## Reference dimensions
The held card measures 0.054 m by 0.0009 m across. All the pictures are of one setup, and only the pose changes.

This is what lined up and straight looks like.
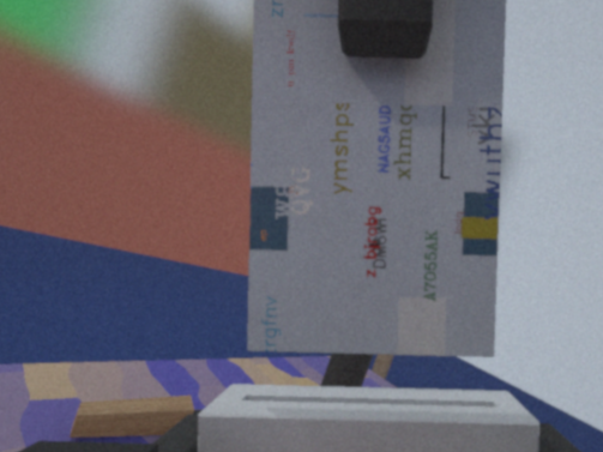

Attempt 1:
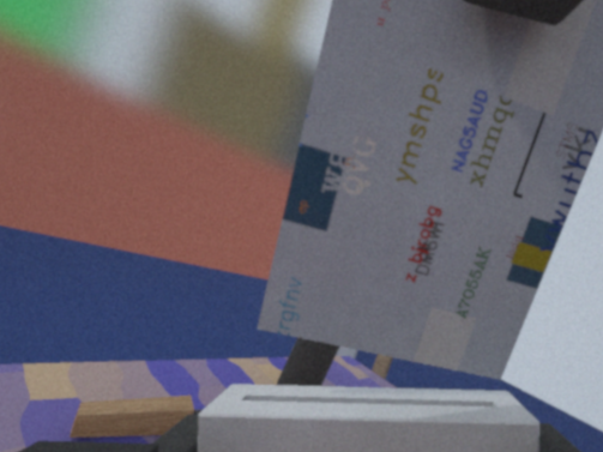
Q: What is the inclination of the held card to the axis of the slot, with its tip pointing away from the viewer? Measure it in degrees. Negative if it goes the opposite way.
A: 10
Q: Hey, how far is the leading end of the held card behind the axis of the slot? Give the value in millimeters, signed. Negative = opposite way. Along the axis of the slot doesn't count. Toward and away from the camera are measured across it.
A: -2.3
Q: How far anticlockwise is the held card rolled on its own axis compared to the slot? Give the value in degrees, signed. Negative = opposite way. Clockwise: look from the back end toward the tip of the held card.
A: 8

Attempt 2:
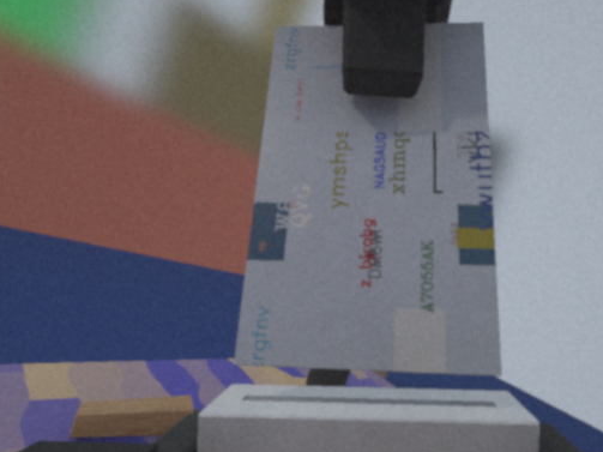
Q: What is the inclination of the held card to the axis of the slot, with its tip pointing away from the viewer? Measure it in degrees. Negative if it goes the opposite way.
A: -13
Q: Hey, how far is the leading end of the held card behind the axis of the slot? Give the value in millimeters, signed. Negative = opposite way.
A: -5.5
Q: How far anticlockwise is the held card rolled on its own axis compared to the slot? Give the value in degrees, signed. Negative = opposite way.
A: -3

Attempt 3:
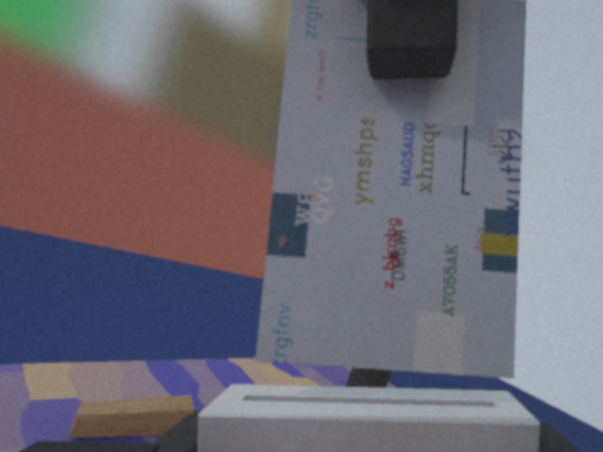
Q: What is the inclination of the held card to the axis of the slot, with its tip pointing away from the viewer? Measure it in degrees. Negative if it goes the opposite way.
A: -6
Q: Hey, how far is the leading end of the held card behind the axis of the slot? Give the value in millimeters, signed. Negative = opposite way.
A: -3.1
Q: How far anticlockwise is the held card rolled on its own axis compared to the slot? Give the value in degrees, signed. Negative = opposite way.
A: 1

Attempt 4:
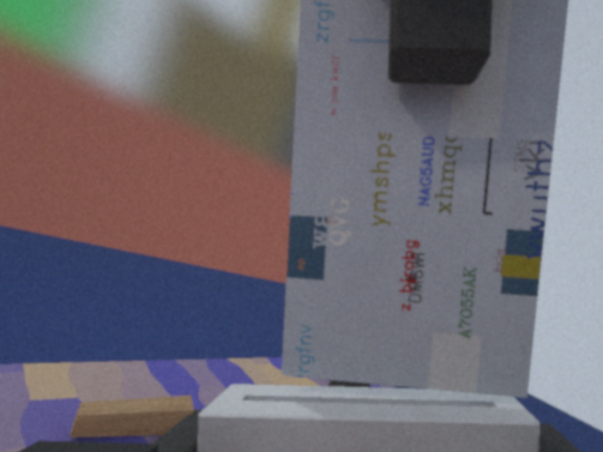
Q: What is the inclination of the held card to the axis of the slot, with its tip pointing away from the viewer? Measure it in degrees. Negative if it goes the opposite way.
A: 2
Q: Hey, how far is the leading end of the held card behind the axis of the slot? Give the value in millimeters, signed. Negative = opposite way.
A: 0.6
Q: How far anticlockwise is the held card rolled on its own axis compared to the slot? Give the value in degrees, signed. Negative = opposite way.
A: -3

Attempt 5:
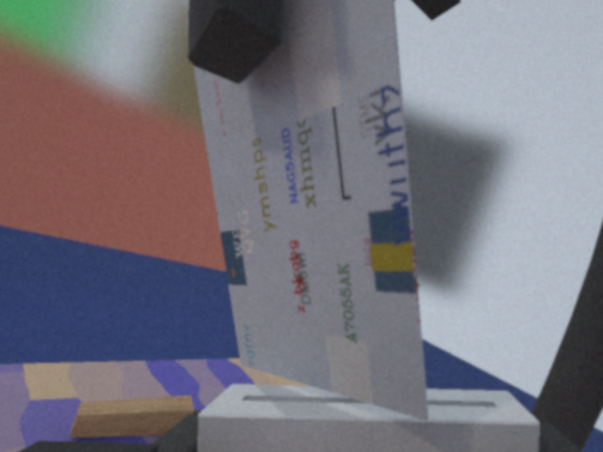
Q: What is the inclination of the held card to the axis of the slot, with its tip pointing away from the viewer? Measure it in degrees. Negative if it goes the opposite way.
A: 5
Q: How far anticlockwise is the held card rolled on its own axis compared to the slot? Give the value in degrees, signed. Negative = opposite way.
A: -34

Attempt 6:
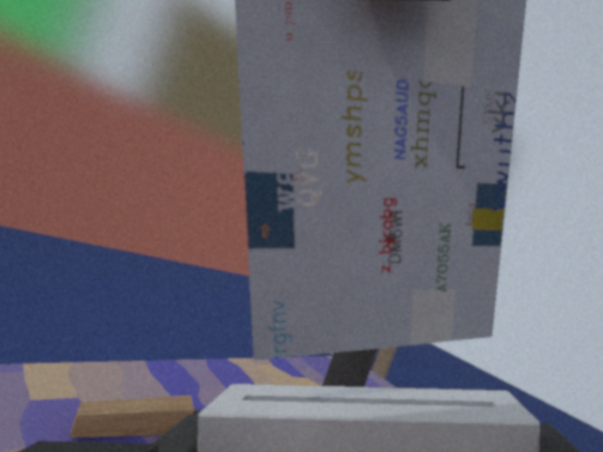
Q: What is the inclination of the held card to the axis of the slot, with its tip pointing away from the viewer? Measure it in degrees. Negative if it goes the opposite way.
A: 10
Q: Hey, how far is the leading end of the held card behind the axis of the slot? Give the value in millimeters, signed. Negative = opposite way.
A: 0.2
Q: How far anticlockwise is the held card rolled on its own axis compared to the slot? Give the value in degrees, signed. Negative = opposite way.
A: 15

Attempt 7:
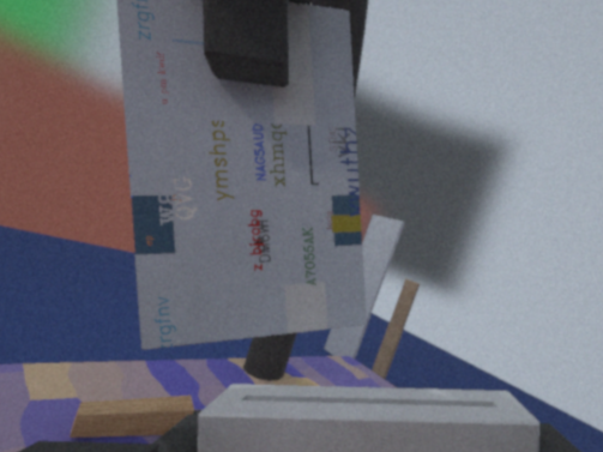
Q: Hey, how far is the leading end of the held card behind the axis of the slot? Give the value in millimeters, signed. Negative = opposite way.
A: 16.2
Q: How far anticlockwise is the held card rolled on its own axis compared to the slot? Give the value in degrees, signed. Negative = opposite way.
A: 15
